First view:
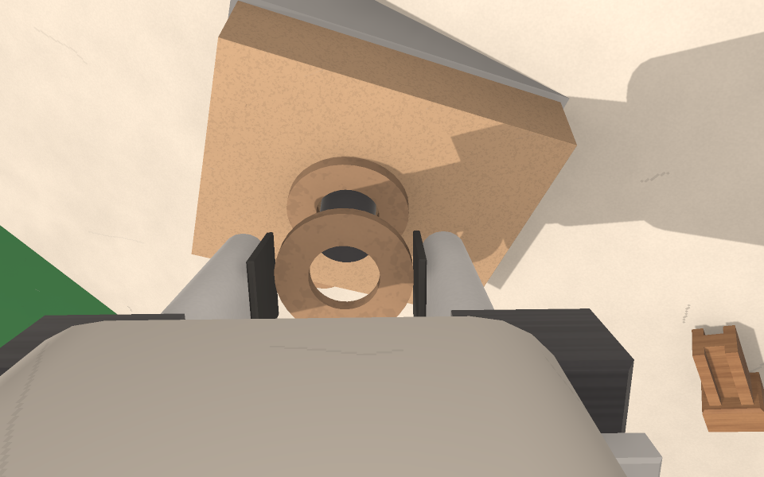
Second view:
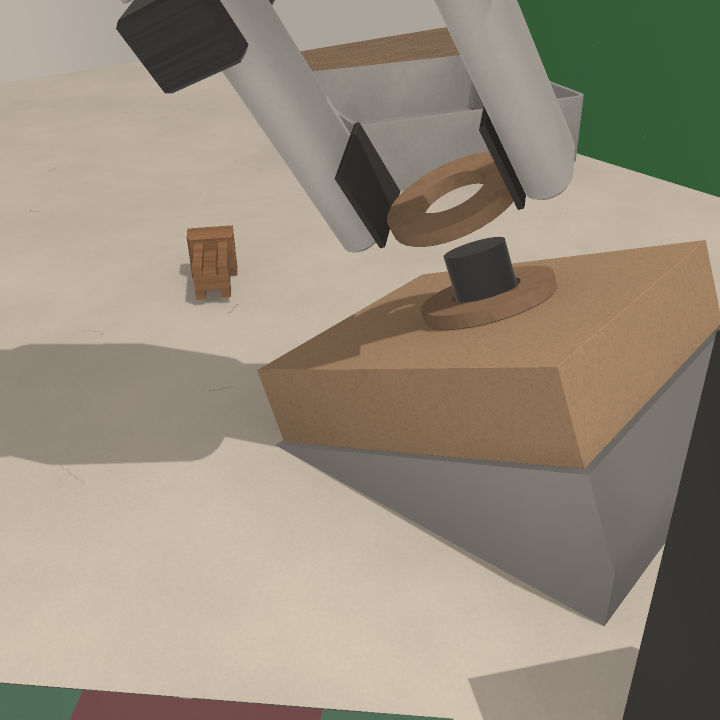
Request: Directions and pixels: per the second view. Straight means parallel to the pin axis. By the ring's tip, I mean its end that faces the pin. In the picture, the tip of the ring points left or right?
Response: right
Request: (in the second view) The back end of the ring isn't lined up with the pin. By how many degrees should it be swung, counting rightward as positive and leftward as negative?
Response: +8°
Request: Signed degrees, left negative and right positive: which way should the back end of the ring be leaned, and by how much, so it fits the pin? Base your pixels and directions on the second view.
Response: +8°
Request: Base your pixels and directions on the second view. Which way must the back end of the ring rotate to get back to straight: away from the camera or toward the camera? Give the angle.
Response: Away from the camera, 17°
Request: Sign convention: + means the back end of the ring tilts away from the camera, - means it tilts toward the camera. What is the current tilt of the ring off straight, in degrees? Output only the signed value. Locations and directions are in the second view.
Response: -17
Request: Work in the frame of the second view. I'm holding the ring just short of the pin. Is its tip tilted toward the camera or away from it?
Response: Away from the camera.
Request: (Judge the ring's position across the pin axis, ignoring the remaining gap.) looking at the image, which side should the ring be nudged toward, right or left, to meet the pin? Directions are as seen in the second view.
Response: right
